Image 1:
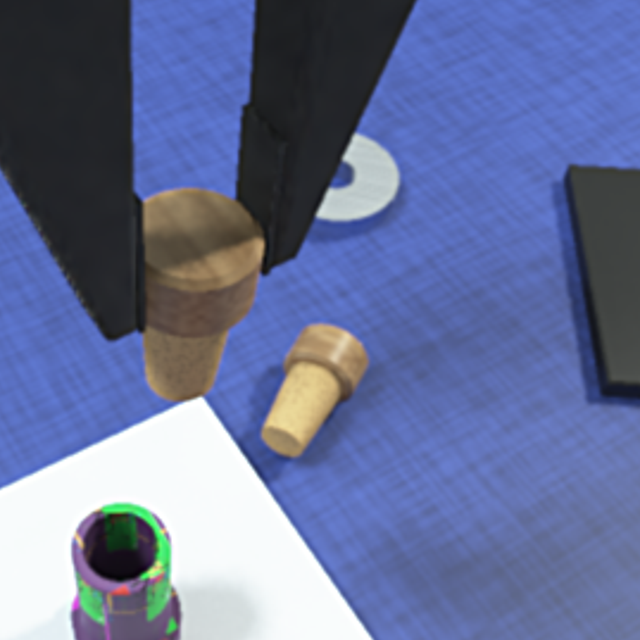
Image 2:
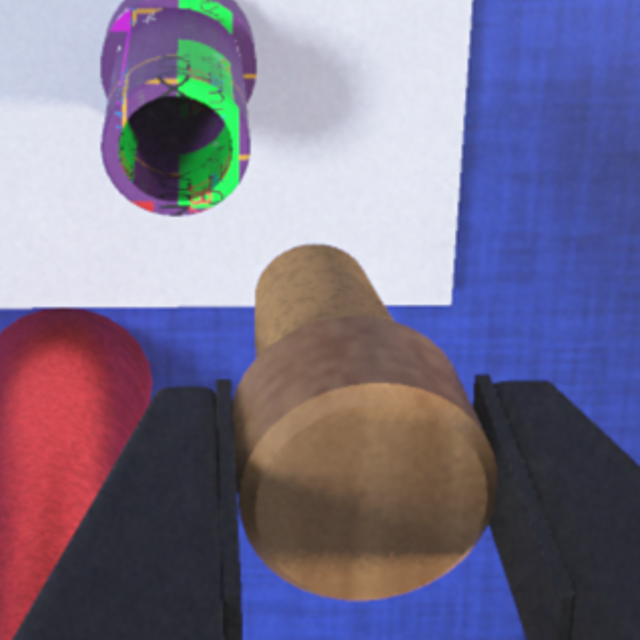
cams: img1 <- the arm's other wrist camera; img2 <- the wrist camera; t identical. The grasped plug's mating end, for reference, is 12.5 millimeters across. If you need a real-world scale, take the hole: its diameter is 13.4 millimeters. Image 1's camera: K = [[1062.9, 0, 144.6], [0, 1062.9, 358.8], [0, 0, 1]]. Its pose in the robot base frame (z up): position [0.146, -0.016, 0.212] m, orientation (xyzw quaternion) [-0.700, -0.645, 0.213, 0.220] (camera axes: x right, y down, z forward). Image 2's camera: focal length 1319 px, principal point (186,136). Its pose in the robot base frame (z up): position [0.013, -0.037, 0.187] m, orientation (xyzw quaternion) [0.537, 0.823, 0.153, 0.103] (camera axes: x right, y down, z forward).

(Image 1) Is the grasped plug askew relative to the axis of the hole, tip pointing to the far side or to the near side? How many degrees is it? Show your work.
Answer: Tip at (180,374)
20 mm back along its center line: (189,282)
If it were straight, that would be at (182,285)
The difference has a component of 2.9 px to the far side
At about 5.94 px/mm, that's 2.9 / 5.94 = 0.5 mm
Its rear end leans asin(0.5 / 20) = 1° that way, so its tip points to the near side
Answer: Near side, 1°
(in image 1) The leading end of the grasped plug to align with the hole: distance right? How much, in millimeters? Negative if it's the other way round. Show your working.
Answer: Tip at (180,374), hole at (121,546)
Gap along the axis ≈ 40.1 mm
Pushed straight in, it lands at (177,504)
Its miss has a component of 57.6 px right
Scale that way ≈ 5.76 px/mm
Offset = 57.6 / 5.76 = 10.0 mm
Answer: -10.0
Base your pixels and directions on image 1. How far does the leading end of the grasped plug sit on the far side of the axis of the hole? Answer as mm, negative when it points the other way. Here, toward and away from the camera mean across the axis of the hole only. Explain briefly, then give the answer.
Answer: Image 1: tip at (180,374), hole at (121,546)
Image 2: tip at (312,295), hole at (175,149)
Let g be the gap along the axis, d the offset away from image 1's camera, and s the offset to the right in image 1
s ≈ 10.0 mm
In image 1 it looks 23.8 mm out along the axis: 0.44 g + 0.9 d - 0.06 s = 23.8
In image 2 it looks 12.3 mm out along the axis: 0.37 g - 0.84 d + 0.39 s = 12.3
Solving: g = 39.9 mm, d = 7.6 mm
Answer: 7.6
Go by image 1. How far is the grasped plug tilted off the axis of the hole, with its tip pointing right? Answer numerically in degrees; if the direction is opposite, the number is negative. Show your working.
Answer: Tip at (180,374)
20 mm back along its center line: (189,282)
If it were straight, that would be at (182,285)
The difference has a component of 6.8 px right
At about 7.69 px/mm, that's 6.8 / 7.69 = 0.9 mm
Its rear end leans asin(0.9 / 20) = 3° that way, so its tip points left
Answer: -3
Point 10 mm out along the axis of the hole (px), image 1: (119,519)
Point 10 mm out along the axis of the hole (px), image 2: (174,183)
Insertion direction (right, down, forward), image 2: [0.01, -0.36, 0.93]
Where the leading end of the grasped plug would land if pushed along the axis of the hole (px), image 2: (283,130)
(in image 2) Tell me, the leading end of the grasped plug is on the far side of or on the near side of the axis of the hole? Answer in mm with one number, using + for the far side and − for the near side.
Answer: -1.4
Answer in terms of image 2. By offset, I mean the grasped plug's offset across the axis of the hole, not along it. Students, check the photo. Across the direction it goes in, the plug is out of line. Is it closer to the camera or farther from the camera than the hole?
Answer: Closer
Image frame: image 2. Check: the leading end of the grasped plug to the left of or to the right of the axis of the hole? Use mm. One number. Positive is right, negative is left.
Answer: 12.6
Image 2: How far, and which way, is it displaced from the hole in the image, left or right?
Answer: 12.6 mm right
